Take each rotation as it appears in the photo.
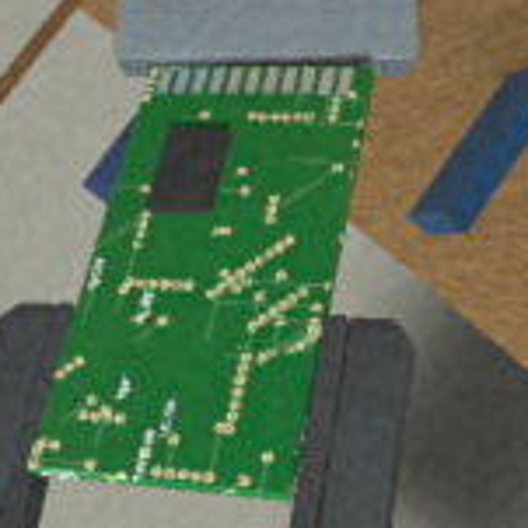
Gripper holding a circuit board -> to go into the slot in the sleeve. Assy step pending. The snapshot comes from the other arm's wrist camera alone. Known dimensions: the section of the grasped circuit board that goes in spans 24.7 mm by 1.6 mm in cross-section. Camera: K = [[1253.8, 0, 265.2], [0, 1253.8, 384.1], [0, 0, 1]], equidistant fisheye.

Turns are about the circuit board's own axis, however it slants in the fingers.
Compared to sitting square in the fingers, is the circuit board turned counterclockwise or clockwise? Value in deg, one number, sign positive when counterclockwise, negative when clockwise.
0
